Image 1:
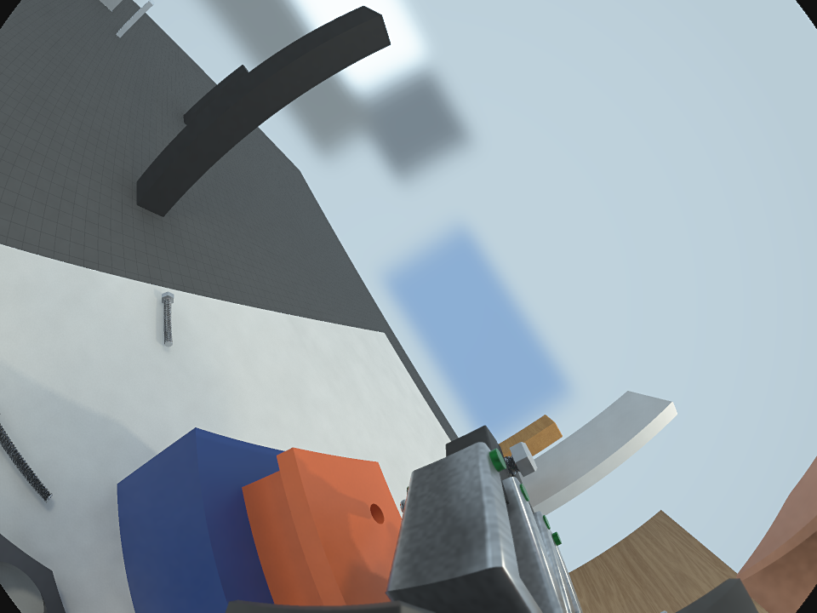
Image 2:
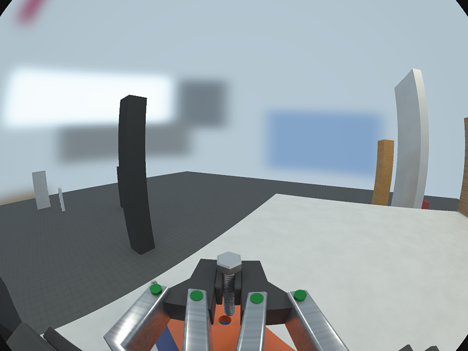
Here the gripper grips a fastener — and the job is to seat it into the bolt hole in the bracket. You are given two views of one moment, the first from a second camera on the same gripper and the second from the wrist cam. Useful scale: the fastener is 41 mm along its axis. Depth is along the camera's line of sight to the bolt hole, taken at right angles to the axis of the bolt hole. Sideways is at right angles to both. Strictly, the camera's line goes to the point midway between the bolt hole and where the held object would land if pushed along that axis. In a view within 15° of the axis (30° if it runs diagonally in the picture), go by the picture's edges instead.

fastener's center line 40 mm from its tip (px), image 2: (229, 261)
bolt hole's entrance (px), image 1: (377, 513)
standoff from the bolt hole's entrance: 8.6 mm
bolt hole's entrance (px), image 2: (224, 320)
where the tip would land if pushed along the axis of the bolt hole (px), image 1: (382, 517)
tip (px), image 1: (404, 508)
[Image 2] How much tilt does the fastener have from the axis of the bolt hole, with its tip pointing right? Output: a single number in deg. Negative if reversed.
1
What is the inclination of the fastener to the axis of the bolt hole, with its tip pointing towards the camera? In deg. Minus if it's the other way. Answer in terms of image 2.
-6
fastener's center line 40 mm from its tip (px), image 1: (526, 457)
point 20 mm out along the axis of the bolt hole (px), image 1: (432, 490)
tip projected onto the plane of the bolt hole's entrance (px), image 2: (229, 320)
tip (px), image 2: (229, 312)
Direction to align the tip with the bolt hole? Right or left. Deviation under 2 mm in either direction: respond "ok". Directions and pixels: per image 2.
left
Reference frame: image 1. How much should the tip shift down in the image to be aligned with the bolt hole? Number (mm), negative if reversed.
-1.8
